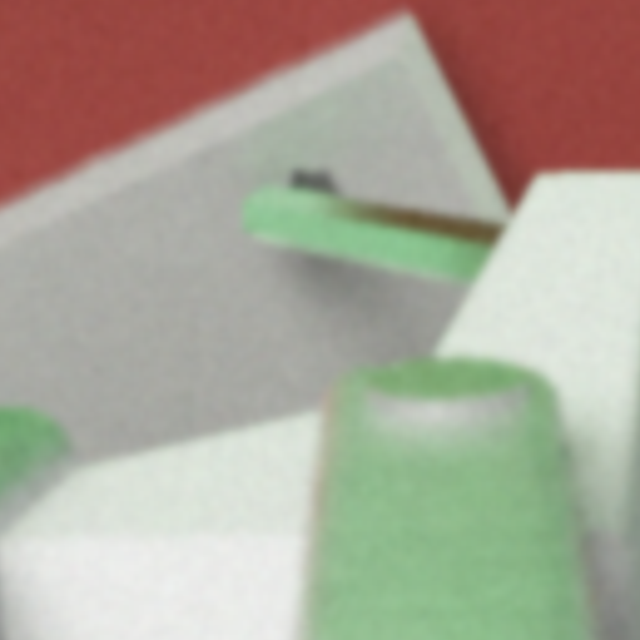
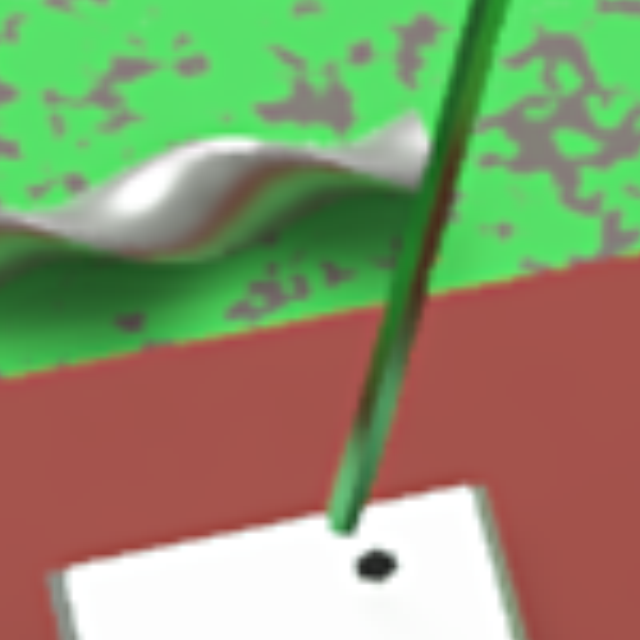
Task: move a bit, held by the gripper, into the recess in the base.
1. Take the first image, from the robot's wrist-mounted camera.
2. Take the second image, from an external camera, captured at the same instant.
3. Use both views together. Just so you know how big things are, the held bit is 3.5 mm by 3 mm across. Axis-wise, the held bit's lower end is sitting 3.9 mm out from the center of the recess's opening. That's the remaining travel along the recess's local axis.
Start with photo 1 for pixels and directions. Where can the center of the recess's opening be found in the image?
(311, 204)

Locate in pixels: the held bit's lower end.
(267, 214)

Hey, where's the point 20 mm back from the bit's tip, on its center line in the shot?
(360, 231)

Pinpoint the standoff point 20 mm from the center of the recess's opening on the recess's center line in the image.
(320, 263)

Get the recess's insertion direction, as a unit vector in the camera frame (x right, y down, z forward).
[-0.24, -0.18, 0.95]

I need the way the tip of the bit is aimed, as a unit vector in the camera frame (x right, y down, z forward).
[-0.46, -0.06, 0.88]

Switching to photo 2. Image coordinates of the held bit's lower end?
(342, 529)

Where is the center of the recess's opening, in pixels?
(376, 564)

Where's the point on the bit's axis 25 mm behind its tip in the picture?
(400, 323)

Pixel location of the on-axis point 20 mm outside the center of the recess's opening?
(359, 408)

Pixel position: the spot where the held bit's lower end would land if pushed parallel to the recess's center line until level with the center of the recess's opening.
(345, 559)

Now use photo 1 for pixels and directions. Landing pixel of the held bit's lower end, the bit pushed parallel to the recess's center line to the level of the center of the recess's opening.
(266, 203)

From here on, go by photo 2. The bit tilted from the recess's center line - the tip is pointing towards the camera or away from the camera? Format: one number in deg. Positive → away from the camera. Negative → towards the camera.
-1

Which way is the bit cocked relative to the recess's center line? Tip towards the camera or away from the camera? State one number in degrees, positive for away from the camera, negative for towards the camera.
-1

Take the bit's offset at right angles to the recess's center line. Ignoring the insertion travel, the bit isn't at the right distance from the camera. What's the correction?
Bring it closer to the camera.

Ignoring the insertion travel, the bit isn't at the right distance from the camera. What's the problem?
It's too far from the camera.
